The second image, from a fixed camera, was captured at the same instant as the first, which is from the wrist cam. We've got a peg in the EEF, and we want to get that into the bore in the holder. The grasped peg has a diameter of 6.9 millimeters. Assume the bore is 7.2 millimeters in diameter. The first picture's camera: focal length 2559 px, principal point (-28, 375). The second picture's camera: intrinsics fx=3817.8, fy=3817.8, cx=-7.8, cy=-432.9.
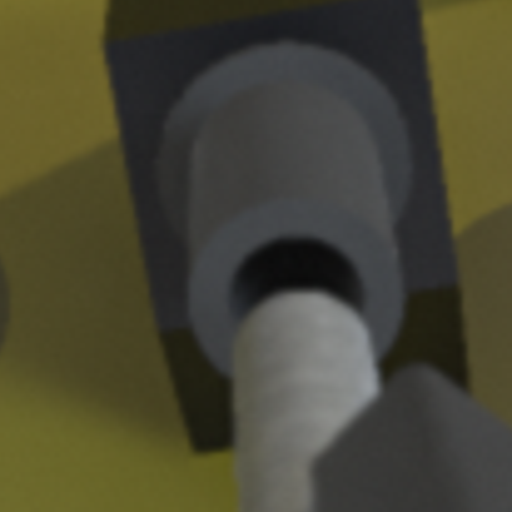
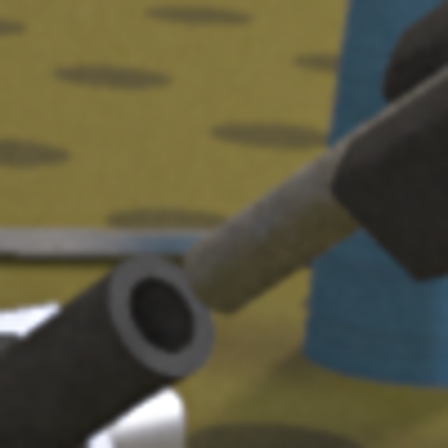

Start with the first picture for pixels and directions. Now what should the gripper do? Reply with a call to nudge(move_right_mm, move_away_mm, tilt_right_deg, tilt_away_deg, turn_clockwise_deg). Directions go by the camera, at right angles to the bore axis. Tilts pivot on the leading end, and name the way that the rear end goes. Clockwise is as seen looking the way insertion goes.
nudge(0.0, 0.0, 0, 0, 0)
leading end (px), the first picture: (301, 356)
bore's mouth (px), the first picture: (295, 299)
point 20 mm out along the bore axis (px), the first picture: (310, 456)
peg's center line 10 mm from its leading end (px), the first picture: (309, 437)
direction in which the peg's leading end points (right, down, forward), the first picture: [0.08, -0.39, 0.92]
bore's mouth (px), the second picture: (162, 314)
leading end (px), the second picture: (215, 277)
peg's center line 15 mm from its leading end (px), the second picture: (322, 204)
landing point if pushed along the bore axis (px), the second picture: (162, 314)
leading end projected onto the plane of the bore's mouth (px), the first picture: (296, 299)

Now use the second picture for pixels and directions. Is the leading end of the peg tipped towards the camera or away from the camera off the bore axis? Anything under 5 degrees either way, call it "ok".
ok
